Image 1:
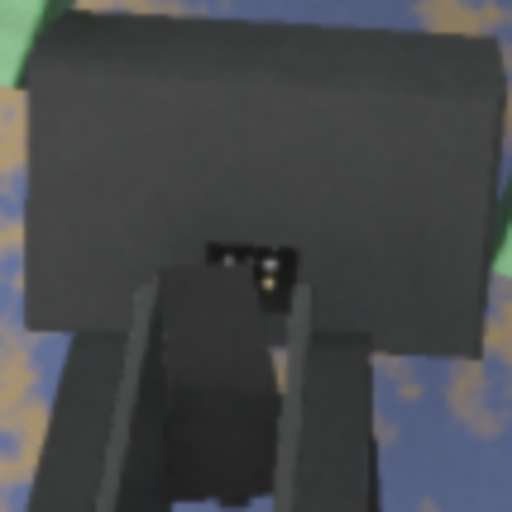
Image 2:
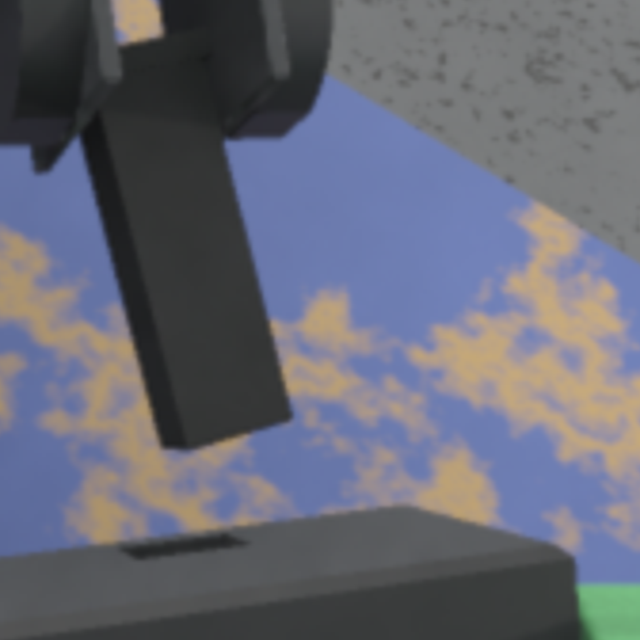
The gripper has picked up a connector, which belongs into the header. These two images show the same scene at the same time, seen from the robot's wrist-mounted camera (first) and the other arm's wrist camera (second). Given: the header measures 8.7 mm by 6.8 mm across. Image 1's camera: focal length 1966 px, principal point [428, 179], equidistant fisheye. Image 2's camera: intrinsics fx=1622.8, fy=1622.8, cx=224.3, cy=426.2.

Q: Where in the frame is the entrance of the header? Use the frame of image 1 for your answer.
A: [250, 278]

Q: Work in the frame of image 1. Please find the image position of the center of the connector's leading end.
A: [204, 295]

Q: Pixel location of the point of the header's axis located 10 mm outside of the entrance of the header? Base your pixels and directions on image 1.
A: [243, 322]

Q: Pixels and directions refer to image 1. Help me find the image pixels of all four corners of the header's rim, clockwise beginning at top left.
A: [205, 242], [299, 248], [295, 314], [202, 308]

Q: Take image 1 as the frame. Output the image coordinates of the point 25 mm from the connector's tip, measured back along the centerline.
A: [229, 435]

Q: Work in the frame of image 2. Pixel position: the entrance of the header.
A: [183, 546]

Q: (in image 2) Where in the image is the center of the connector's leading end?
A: [226, 436]

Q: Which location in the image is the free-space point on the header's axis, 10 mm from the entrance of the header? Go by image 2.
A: [171, 412]

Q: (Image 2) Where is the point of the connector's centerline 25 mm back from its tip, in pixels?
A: [140, 103]

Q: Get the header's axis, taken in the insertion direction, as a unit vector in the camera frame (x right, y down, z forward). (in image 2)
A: [0.09, 0.99, 0.09]

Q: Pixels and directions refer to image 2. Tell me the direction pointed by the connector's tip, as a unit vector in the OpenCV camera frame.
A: [0.25, 0.96, 0.09]

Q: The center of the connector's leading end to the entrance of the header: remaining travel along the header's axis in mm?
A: 7.9 mm

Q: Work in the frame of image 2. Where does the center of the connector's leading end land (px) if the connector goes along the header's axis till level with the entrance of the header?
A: [236, 542]

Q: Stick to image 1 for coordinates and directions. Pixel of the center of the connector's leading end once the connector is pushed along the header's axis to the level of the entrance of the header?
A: [211, 262]

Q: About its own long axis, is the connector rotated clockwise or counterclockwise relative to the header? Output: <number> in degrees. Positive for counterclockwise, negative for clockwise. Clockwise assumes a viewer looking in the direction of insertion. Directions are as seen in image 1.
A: +4.2

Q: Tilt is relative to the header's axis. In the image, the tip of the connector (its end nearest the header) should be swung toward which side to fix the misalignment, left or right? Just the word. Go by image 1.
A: right

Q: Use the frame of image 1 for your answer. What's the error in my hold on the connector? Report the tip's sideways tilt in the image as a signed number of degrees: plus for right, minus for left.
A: -9.4°

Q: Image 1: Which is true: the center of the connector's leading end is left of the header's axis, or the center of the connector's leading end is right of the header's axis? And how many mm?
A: Left, 3.8 mm

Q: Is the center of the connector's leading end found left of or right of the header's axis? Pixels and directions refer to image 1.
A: Left

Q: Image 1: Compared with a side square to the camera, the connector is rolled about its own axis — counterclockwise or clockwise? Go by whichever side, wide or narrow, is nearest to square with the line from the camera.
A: Clockwise
